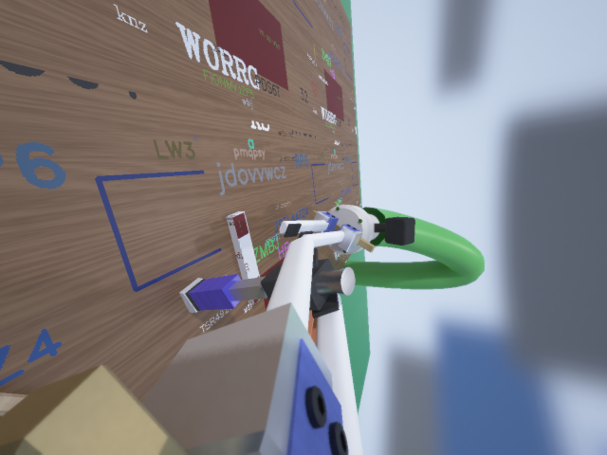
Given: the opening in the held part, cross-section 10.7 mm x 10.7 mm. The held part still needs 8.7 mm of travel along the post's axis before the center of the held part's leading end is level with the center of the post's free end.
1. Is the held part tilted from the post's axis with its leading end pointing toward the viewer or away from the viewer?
away
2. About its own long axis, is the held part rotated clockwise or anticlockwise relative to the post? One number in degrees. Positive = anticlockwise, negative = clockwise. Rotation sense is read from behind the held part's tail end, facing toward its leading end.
-4
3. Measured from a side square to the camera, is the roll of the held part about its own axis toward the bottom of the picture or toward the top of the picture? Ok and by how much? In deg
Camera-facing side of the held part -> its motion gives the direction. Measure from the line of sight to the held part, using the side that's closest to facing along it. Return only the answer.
down, 33 deg
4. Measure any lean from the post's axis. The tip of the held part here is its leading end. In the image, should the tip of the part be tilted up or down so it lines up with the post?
down
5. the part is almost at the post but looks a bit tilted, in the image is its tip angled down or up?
its tip is angled up.
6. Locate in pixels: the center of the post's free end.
(266, 287)
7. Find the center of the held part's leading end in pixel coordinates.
(277, 286)
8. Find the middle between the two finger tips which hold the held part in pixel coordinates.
(315, 272)
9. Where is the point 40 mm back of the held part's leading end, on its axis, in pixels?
(332, 281)
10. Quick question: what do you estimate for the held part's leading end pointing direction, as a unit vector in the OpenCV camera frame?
[-0.77, 0.21, 0.60]
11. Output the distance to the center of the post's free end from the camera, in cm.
14.6 cm
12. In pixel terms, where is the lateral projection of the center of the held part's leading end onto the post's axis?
(277, 286)
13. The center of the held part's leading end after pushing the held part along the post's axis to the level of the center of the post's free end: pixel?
(266, 287)
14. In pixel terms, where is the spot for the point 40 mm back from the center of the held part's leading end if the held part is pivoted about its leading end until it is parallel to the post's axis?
(335, 279)
